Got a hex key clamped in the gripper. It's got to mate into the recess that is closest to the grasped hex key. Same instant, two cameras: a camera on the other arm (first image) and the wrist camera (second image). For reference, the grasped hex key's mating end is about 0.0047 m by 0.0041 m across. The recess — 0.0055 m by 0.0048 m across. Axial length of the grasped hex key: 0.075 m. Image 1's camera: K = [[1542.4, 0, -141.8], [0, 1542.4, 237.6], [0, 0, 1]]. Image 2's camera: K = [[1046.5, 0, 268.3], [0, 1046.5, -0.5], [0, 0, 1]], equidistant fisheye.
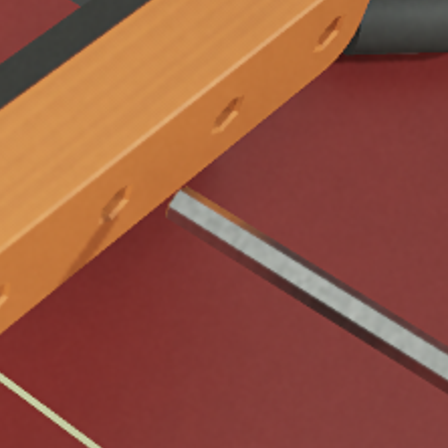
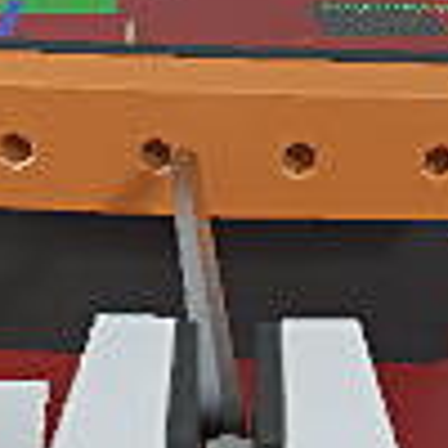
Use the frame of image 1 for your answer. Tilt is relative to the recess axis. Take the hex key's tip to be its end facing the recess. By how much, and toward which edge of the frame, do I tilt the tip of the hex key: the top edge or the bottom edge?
6° toward the top edge

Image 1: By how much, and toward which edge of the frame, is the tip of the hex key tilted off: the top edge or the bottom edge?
6° toward the bottom edge

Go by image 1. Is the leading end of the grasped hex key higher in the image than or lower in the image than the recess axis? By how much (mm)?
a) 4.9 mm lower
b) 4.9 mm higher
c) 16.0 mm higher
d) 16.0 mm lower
b

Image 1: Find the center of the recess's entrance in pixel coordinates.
(115,204)

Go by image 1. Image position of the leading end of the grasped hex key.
(174,200)

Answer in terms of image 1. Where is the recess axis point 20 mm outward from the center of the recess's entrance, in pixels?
(239,304)

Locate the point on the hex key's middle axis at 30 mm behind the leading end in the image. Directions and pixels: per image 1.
(388,333)

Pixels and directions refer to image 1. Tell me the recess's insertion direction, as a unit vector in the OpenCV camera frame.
[-0.68, -0.61, 0.41]

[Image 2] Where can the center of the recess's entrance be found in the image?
(155,156)

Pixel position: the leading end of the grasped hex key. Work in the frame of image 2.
(183,159)

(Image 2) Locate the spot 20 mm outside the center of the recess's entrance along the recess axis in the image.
(144,216)

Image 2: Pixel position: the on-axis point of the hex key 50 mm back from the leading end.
(209,338)

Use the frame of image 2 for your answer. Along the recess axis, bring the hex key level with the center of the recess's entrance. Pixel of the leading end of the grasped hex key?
(185,145)

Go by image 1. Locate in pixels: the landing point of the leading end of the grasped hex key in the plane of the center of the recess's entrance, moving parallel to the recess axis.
(142,175)

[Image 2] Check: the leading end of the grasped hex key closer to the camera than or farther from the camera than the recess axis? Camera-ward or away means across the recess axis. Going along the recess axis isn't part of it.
Closer

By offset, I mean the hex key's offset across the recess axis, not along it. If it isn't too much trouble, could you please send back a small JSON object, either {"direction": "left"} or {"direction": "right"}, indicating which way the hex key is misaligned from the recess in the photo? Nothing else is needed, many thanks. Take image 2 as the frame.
{"direction": "right"}

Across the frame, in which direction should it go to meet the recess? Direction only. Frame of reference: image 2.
left
